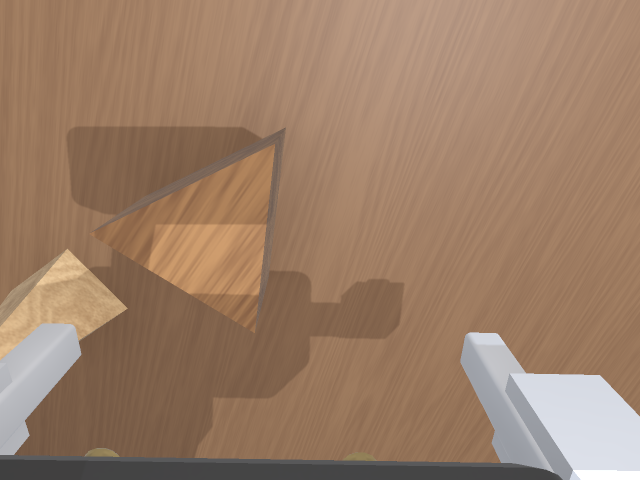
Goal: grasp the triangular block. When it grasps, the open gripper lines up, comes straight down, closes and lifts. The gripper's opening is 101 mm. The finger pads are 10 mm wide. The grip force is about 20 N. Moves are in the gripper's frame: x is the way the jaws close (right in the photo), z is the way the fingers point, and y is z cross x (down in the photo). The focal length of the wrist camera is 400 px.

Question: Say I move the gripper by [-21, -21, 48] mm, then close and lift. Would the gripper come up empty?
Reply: No

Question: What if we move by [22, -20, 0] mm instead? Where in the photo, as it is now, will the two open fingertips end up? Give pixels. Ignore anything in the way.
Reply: [154, 270] and [559, 280]

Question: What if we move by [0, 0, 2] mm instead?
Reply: [85, 332] and [458, 340]

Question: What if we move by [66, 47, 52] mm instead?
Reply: [323, 361] and [555, 366]

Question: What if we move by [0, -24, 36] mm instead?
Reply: [127, 211] and [435, 219]

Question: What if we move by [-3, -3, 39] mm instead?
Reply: [131, 263] and [417, 270]

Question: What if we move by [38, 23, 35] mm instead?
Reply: [248, 334] and [519, 340]
